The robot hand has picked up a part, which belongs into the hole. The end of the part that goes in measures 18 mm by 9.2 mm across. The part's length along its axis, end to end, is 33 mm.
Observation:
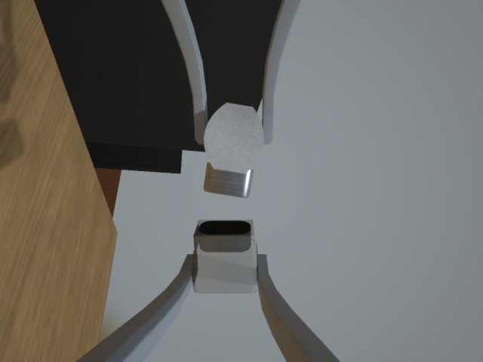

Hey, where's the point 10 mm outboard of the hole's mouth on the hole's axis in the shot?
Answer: [224, 203]
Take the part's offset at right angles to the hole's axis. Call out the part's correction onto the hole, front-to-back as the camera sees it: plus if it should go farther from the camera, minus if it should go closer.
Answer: -1.8 mm
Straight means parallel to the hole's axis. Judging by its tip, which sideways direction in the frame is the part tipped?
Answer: Left
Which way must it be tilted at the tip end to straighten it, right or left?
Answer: right
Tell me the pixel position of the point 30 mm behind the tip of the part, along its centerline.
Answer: [238, 115]
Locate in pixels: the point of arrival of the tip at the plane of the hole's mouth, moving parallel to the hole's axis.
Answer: [227, 225]
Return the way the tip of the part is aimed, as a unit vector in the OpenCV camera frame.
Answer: [-0.16, 0.98, 0.08]
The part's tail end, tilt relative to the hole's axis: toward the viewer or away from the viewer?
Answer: away
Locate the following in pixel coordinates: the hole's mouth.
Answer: [224, 227]
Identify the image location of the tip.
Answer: [226, 193]
